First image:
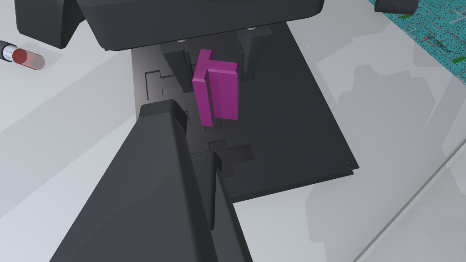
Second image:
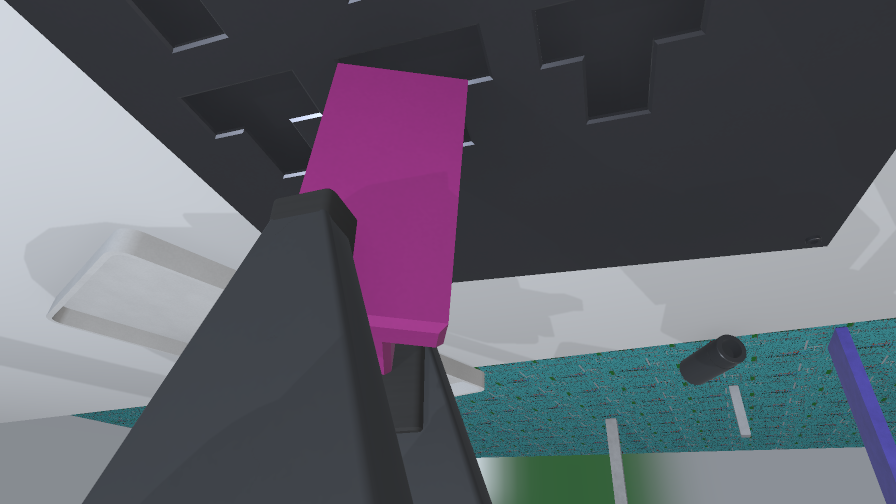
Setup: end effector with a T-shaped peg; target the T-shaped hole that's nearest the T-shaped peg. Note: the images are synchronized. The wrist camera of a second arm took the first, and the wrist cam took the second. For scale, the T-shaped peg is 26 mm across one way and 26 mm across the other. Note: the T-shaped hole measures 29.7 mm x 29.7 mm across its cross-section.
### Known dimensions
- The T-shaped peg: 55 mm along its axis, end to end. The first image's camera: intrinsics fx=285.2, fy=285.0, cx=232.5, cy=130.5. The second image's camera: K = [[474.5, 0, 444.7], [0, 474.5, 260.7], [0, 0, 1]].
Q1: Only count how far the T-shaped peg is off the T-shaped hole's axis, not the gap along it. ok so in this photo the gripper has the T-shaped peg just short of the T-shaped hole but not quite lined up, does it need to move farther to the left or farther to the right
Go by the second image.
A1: farther to the right
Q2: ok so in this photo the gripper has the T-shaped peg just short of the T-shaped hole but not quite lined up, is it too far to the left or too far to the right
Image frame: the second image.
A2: too far to the left
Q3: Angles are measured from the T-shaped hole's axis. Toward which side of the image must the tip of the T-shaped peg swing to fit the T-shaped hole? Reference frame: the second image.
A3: Left
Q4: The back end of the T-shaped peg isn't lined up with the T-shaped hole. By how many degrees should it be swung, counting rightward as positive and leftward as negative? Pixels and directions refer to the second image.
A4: +2°
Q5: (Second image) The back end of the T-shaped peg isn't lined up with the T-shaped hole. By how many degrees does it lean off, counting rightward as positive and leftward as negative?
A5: -2°
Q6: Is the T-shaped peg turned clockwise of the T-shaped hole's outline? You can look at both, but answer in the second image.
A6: Yes.
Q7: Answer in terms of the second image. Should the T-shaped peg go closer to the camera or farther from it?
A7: Closer
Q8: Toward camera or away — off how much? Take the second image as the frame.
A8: 2 mm away from the camera.
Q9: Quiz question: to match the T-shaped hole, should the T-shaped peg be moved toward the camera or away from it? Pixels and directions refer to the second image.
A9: Toward it
